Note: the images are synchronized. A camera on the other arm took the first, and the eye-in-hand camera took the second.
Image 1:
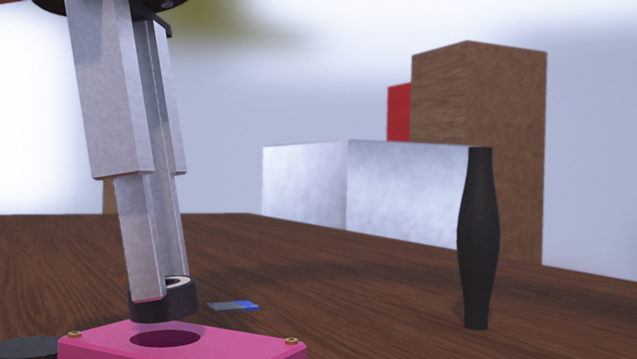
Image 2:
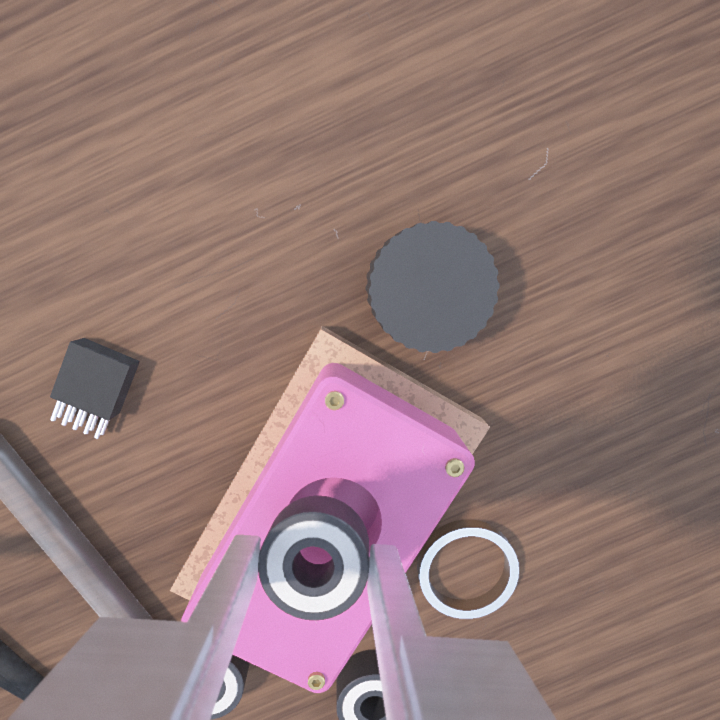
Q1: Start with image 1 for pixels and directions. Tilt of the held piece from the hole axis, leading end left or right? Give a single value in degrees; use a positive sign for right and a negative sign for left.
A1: +7.2

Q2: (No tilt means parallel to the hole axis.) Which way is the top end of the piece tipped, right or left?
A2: It's tipped left.

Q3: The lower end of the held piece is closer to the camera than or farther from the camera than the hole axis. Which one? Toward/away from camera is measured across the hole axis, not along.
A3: Closer

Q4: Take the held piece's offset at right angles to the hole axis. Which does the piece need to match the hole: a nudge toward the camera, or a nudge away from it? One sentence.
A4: It needs a nudge away from the camera.

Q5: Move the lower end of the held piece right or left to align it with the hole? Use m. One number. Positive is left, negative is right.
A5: -0.0004

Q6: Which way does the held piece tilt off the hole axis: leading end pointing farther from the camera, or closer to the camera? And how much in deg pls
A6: Farther, 2.0°

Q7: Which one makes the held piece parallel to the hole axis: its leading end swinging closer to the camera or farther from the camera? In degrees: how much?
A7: Closer, 2.0°
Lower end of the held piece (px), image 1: (164, 313)
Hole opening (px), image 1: (165, 338)
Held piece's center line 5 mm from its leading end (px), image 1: (163, 300)
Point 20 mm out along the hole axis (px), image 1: (166, 286)
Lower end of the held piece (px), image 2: (318, 545)
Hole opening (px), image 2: (333, 523)
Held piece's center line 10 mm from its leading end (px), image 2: (314, 563)
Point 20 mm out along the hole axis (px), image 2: (331, 565)
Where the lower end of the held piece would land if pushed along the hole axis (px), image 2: (320, 524)
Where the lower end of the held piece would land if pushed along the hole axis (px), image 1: (164, 340)

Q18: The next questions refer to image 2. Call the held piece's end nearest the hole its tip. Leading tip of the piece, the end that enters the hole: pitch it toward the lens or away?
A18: Toward the lens

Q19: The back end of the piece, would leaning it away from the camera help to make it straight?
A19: Yes
